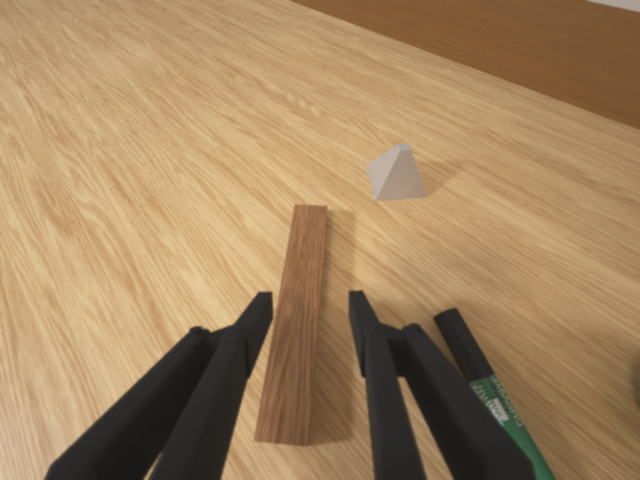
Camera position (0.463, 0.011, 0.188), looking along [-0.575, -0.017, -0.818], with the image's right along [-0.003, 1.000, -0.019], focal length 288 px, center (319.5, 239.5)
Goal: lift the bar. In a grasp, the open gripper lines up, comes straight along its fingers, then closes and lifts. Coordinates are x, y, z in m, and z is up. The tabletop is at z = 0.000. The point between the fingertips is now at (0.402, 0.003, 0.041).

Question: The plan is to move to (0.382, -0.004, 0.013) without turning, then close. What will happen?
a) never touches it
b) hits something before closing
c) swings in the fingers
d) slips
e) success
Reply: e

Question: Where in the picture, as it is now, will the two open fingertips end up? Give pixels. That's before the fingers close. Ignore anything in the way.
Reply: (272, 292) and (334, 291)

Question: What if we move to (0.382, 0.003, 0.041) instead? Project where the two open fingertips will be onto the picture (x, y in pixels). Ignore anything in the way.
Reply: (276, 272) and (346, 271)

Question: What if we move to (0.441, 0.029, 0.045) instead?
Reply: (320, 383) and (412, 382)

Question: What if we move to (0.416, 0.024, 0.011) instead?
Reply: (314, 346) and (382, 345)

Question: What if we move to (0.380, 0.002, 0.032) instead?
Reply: (277, 276) and (344, 275)

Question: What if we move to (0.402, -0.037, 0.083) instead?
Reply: (162, 266) and (259, 264)

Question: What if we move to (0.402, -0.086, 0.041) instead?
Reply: (110, 305) and (184, 304)
